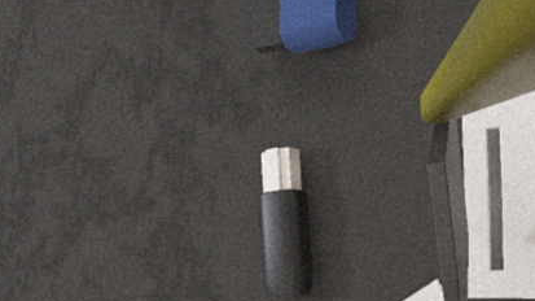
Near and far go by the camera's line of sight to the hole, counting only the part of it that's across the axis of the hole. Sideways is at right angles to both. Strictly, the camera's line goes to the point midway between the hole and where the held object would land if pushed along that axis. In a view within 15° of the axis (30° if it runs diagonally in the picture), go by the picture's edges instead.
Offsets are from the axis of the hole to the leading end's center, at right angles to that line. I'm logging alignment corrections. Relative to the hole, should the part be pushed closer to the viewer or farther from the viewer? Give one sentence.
It should be pushed closer to the viewer.

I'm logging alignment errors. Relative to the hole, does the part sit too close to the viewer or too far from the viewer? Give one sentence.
It sits too far from the viewer.

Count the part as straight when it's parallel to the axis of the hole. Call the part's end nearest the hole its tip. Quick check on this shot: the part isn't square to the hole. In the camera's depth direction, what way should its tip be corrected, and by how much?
Toward the camera, 27°

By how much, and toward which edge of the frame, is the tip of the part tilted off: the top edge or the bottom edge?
18° toward the top edge

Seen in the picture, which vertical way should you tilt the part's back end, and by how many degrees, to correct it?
Up, 18°

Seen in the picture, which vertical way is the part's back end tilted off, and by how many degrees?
Down, 18°

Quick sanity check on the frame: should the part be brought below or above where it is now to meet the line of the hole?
Below
